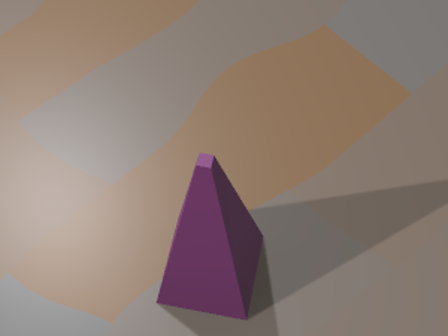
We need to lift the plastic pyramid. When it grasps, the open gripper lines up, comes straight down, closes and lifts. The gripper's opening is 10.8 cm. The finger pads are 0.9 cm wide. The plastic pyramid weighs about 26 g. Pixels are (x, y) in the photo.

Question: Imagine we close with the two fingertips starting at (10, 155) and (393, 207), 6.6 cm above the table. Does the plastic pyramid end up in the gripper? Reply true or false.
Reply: true
